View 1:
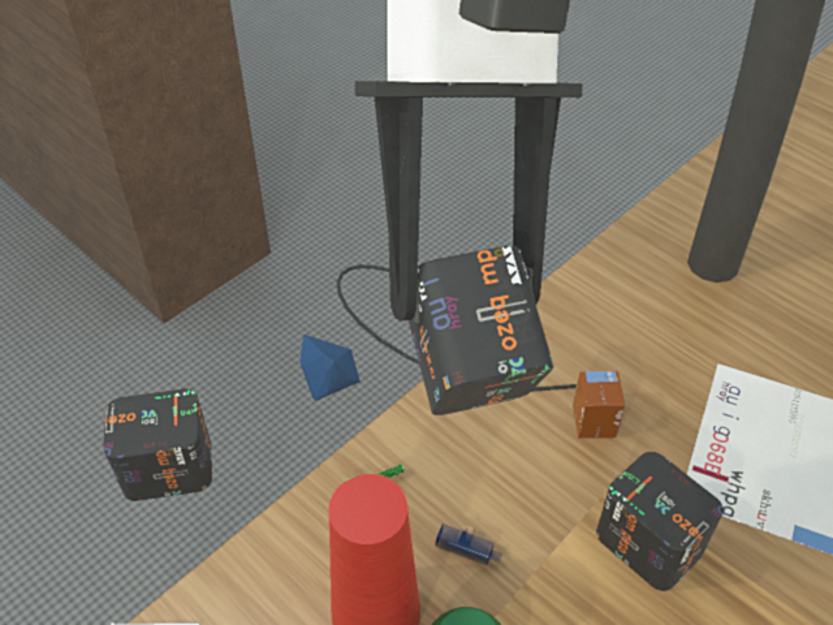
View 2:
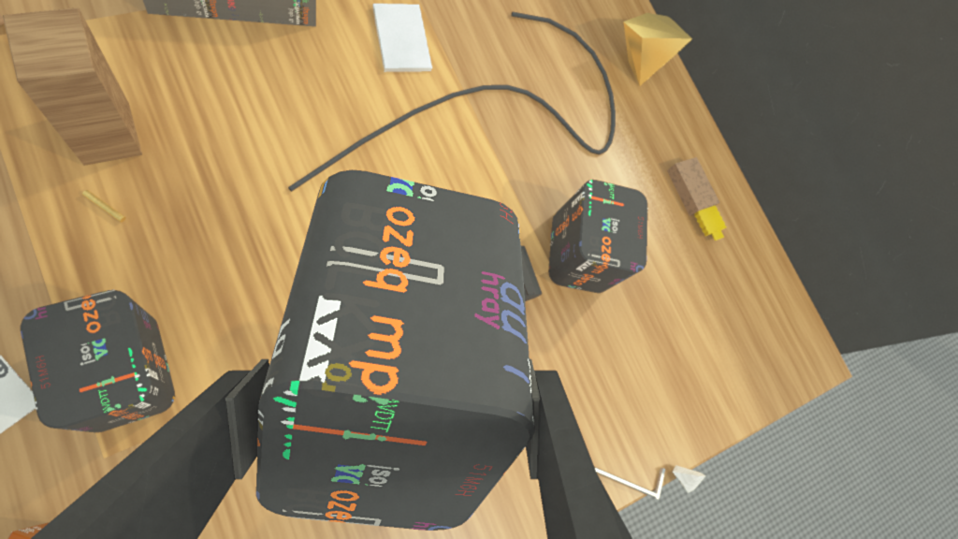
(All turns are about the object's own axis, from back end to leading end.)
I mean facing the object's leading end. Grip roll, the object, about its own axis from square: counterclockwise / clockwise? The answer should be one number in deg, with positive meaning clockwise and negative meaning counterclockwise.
-16
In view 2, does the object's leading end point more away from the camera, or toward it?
away
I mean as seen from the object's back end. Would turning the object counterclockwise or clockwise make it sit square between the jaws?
counterclockwise
